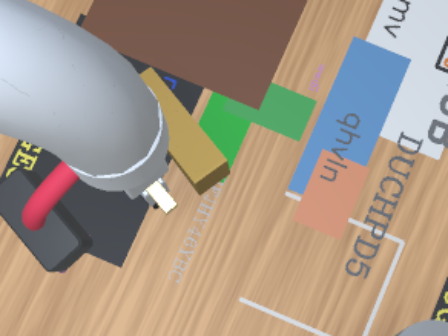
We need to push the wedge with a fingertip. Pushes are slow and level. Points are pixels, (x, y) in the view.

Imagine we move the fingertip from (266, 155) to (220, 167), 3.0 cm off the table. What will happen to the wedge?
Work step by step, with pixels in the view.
In the view, it goes mostly left.
The center of mass is at (184, 141). Projected to the push's height, it's at (183, 136).
The push's line passes below the center of mass.
Pushing left, below the center of mass, turns it clockwise.
Answer: It slides, and turns clockwise by about 10° (seen from above).
